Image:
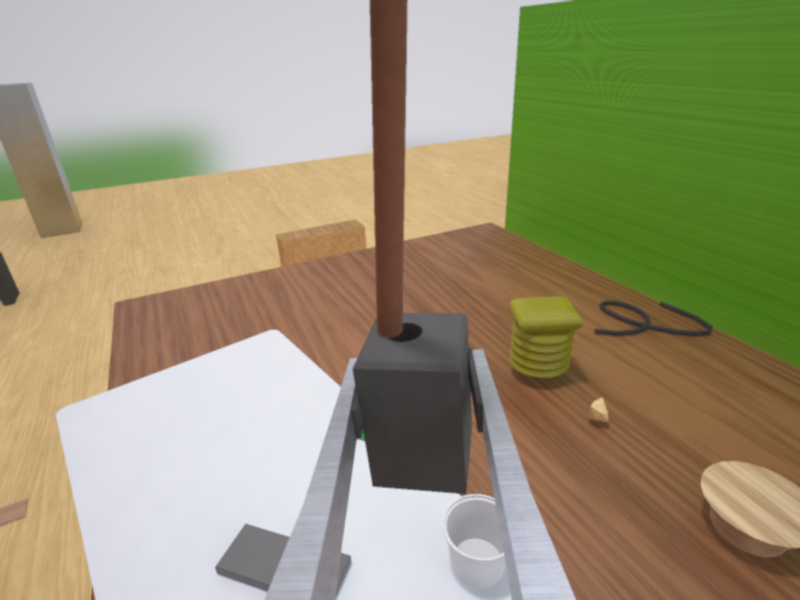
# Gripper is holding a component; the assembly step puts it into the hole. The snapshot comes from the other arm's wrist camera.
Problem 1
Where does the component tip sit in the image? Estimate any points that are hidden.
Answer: [389, 329]

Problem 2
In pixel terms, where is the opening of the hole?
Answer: [403, 332]

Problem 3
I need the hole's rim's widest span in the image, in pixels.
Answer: 38 px

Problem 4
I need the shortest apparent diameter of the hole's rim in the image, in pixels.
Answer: 19 px

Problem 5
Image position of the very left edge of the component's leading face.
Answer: [376, 329]

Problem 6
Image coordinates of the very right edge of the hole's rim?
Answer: [422, 329]

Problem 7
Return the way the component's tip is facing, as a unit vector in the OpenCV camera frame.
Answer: [-0.01, 0.82, 0.57]

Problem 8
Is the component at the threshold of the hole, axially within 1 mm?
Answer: yes

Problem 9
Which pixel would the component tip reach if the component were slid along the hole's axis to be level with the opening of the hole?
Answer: [389, 331]

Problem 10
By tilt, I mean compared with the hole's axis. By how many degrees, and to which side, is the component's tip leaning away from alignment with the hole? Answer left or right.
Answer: 5.6 degrees, left

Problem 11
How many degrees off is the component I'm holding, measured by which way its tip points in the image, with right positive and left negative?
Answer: -5.6°

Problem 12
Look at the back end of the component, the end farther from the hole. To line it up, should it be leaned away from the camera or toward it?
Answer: Away

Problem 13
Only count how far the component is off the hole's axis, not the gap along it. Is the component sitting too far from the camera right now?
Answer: Yes

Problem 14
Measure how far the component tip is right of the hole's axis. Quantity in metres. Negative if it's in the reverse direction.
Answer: -0.004
